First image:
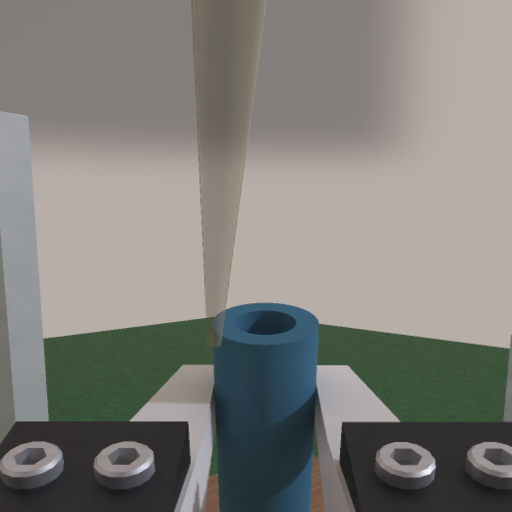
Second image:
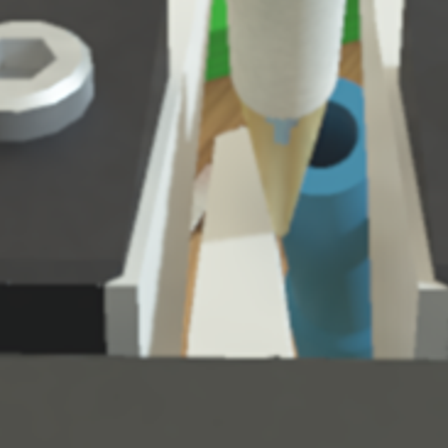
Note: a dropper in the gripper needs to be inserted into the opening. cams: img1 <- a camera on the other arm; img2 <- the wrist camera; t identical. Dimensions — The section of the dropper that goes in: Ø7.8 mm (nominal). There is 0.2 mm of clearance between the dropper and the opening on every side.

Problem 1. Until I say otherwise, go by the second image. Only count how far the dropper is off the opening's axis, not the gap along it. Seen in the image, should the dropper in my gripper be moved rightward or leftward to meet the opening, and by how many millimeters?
Rightward, 6 mm
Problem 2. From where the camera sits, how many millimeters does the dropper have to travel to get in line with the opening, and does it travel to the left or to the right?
6 mm, to the right
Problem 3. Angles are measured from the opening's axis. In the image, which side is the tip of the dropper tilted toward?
Left
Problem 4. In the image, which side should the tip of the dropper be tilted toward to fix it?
Right
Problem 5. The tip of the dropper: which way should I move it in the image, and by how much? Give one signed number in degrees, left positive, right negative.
-4.4°
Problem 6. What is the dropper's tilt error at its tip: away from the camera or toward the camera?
The tip is off by 7.1° away from the camera.
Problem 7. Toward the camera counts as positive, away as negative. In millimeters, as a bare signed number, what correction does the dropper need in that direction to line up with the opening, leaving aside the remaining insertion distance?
-11
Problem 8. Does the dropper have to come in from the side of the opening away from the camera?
No
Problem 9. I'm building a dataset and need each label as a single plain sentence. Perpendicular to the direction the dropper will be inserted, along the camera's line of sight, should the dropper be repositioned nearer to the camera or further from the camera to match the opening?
It should be repositioned further from the camera.
